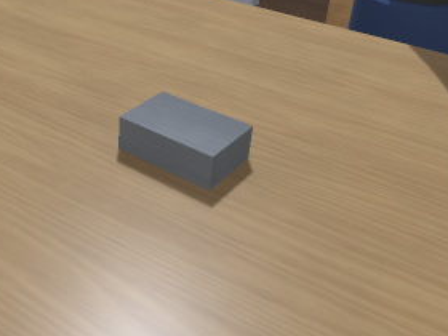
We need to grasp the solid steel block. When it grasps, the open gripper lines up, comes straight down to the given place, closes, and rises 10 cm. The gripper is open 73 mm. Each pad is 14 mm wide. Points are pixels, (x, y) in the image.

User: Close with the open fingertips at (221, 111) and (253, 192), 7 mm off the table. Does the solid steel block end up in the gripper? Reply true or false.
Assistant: false
